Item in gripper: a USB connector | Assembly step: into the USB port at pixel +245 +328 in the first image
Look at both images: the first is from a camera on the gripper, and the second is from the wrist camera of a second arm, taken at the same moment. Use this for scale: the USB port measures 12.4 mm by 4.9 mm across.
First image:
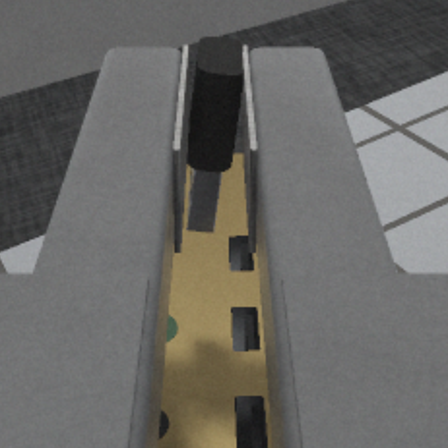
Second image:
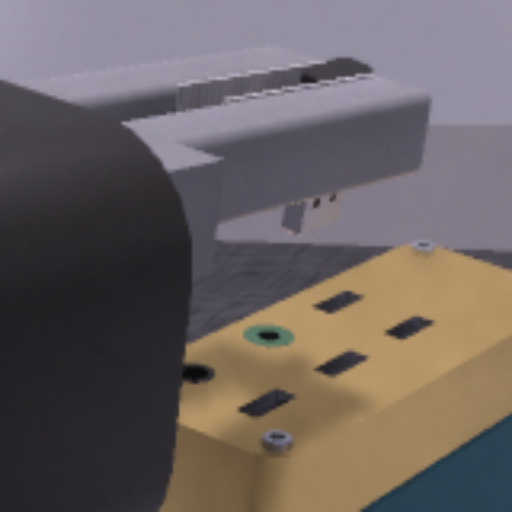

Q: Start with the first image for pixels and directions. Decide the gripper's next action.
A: Tilt the USB connector's back end 7° left, pivoting on its tip. Move the USB connector 8 mm right and 3 mm away from the camera. Then slide it straight in.
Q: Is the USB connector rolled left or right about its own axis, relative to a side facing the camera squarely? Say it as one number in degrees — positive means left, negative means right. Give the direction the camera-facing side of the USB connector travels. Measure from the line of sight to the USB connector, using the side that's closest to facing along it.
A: -3
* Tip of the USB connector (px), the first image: (200, 212)
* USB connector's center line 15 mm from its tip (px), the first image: (210, 134)
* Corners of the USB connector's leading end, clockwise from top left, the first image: (188, 192), (214, 195), (213, 234), (186, 231)
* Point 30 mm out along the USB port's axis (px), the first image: (247, 184)
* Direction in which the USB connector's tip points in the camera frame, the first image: [-0.12, 0.92, 0.38]
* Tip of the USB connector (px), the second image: (309, 224)
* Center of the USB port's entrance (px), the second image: (341, 363)
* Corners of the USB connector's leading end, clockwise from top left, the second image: (280, 227), (319, 211), (338, 220), (299, 237)
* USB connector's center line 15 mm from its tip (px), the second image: (324, 147)
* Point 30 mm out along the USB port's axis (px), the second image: (356, 212)
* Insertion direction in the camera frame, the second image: [-0.09, 0.85, 0.52]
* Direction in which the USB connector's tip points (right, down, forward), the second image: [-0.18, 0.80, 0.58]
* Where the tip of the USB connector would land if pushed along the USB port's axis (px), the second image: (298, 355)
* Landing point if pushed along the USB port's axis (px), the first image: (201, 339)
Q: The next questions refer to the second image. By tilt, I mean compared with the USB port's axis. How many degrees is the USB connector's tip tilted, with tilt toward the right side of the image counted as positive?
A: -5°
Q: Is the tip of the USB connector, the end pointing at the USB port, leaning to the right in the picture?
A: No
